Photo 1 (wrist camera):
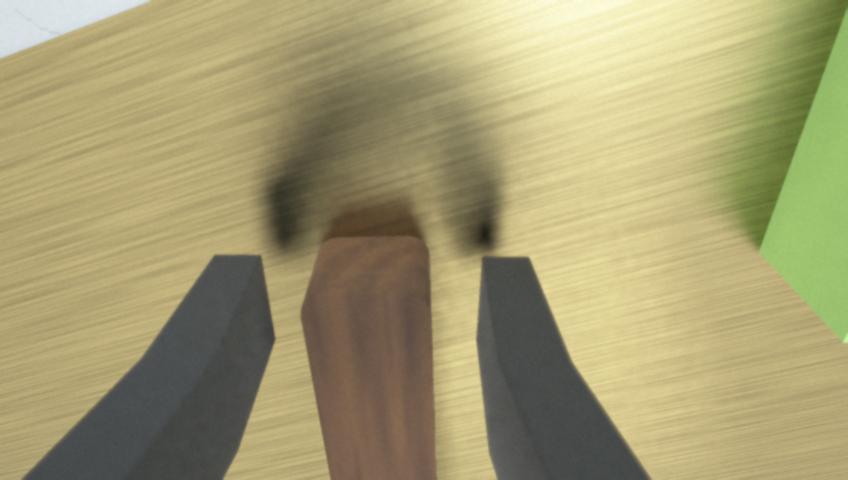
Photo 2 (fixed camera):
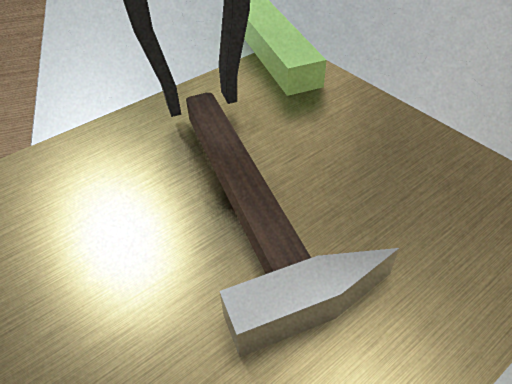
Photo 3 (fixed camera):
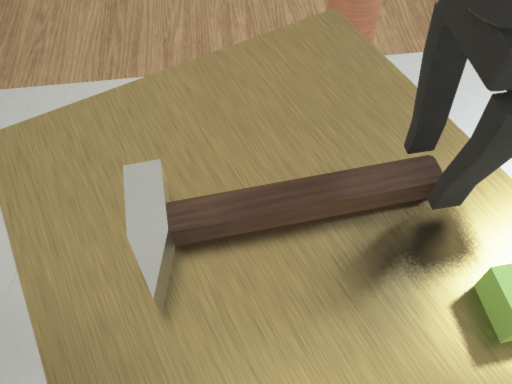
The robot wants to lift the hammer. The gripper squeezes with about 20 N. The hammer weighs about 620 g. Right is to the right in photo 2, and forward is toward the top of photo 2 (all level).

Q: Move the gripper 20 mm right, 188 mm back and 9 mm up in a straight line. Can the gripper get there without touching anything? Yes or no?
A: No
